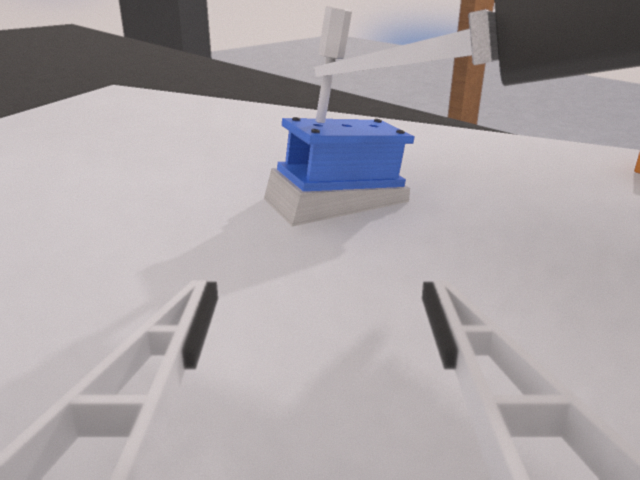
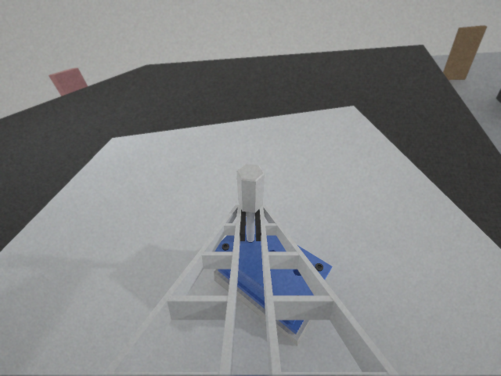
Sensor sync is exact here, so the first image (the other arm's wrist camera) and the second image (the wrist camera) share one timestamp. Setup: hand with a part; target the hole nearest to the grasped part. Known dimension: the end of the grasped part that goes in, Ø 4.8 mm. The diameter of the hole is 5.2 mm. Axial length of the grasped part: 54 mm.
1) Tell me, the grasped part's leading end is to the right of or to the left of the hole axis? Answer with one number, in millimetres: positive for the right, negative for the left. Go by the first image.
0.9
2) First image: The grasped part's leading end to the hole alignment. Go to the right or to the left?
left
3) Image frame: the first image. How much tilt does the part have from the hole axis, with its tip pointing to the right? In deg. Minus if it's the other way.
-2
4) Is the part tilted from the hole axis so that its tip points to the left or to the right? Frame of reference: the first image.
left
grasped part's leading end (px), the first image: (320,122)
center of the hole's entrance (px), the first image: (317,125)
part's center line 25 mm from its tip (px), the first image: (328,71)
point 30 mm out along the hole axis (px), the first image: (325,63)
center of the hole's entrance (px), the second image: (250,239)
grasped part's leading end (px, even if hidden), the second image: (250,239)
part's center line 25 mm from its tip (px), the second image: (250,213)
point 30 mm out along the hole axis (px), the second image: (248,206)
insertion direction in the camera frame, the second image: [0.02, 0.72, 0.69]
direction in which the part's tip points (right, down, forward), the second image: [0.00, 0.71, 0.71]
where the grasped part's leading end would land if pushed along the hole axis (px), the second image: (250,240)
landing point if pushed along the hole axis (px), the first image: (319,125)
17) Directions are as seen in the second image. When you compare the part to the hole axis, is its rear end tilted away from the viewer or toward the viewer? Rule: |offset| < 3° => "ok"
ok
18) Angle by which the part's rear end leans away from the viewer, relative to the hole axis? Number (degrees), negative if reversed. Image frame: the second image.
-2
